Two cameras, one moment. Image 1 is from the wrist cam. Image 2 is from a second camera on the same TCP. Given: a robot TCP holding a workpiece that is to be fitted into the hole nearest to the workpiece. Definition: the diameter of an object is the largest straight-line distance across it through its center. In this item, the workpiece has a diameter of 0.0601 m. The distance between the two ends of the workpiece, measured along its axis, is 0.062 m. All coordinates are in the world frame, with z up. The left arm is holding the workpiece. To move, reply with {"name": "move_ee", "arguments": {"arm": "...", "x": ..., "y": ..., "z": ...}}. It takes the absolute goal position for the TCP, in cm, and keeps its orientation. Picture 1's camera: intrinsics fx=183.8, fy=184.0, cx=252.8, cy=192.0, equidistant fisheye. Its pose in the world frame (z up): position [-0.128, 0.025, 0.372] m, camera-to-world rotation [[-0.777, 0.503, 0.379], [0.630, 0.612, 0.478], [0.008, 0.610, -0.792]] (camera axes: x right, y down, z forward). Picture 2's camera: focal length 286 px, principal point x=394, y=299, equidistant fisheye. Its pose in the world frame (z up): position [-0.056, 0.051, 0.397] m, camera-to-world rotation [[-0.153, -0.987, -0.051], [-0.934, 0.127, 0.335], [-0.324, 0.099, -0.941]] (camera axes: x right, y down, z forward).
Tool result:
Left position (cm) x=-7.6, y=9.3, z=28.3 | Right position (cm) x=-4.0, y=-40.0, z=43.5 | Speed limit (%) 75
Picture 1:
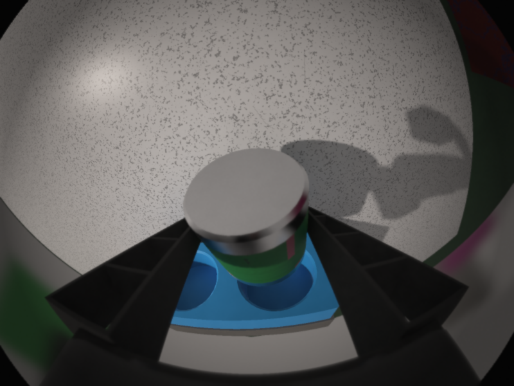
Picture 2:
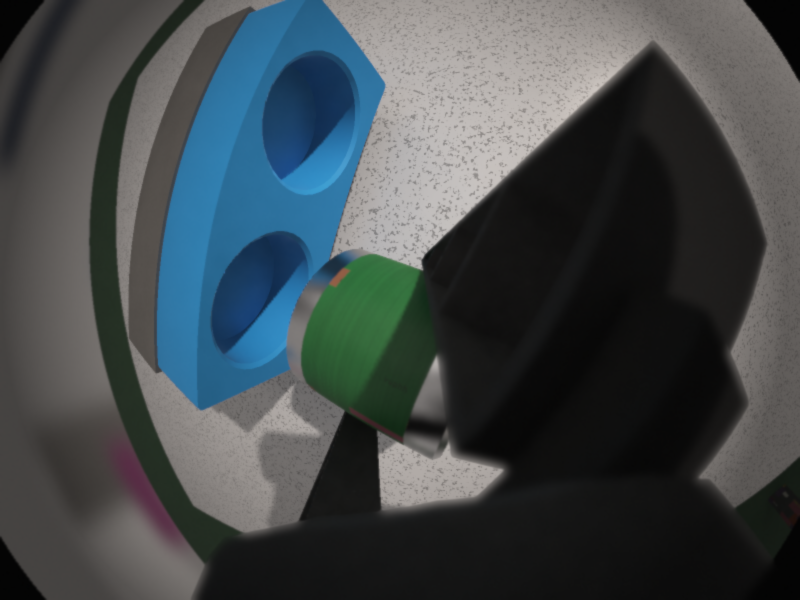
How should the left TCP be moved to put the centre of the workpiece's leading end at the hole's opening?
{"name": "move_ee", "arguments": {"arm": "left", "x": -6.6, "y": 12.5, "z": 28.8}}
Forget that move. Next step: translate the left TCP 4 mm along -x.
{"name": "move_ee", "arguments": {"arm": "left", "x": -8.0, "y": 9.3, "z": 28.3}}
